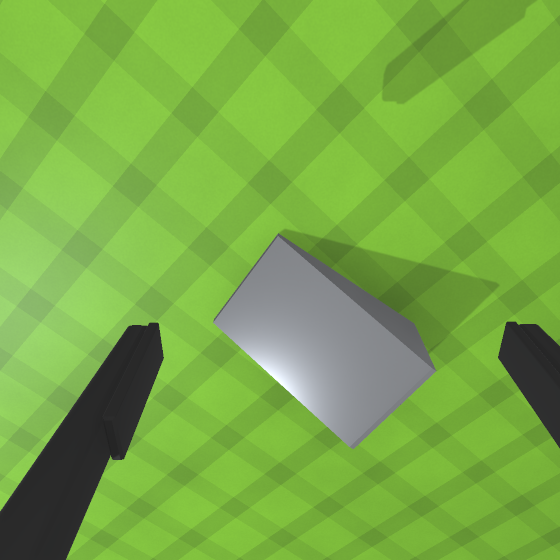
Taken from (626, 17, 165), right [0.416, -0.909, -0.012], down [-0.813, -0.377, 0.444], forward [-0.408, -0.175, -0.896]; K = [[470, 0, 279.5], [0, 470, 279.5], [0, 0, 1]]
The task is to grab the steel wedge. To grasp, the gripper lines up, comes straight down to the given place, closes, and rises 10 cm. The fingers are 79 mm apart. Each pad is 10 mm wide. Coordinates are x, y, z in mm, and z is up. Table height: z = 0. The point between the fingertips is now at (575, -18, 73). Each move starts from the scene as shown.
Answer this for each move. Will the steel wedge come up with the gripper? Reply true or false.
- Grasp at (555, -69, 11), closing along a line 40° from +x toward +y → false
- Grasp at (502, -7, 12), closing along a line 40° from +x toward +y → false
